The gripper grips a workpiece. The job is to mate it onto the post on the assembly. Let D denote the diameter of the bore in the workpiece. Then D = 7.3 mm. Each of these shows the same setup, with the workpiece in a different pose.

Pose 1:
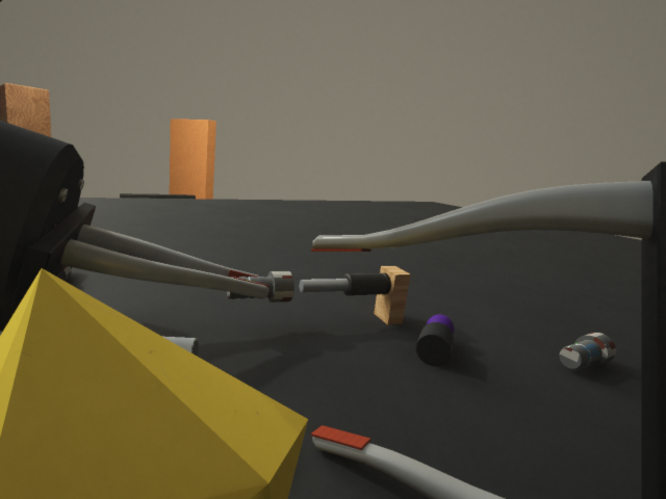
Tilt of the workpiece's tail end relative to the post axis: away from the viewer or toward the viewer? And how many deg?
0°
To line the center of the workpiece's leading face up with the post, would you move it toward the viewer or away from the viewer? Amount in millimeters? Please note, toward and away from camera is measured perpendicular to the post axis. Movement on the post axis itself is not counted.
0.0 mm
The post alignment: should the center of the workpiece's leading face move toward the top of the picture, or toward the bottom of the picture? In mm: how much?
0.0 mm
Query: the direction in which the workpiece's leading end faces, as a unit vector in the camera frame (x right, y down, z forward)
[0.91, 0.01, 0.41]
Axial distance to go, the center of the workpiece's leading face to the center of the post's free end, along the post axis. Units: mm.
6.5 mm

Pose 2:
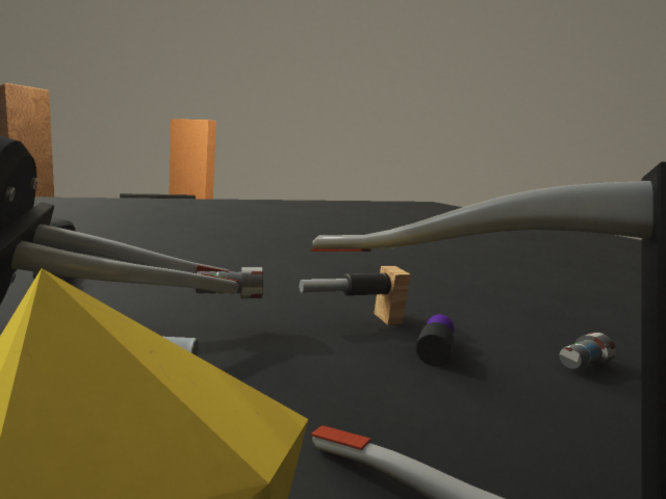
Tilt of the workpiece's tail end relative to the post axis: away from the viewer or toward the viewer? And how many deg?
Away, 9°
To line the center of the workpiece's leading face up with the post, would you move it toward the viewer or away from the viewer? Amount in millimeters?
Away, 0.8 mm
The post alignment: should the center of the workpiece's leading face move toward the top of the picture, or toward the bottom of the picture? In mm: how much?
Down, 2.2 mm
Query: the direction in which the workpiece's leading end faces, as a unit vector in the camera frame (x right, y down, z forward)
[0.97, 0.03, 0.26]
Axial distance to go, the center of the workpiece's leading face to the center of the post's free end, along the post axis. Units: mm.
21.1 mm

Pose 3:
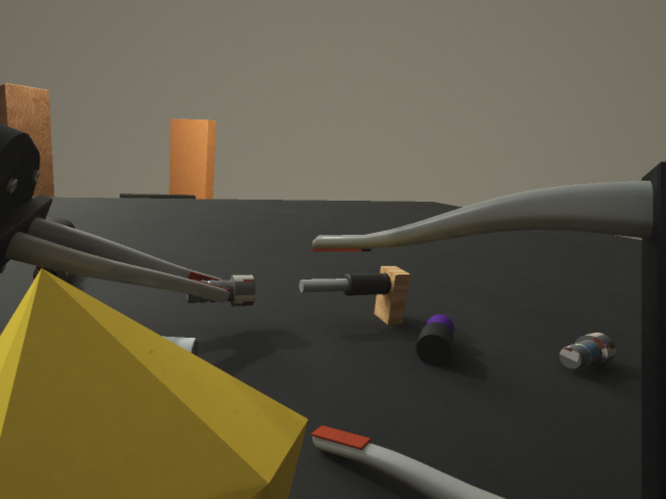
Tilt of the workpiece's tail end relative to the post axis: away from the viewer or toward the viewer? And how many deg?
0°
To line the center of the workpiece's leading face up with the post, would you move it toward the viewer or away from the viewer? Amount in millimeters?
Toward, 4.4 mm
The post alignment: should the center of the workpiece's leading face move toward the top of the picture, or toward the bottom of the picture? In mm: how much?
Up, 1.3 mm
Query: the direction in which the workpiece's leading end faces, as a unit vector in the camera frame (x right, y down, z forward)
[0.91, 0.01, 0.41]
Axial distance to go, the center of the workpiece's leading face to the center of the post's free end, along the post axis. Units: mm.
24.9 mm
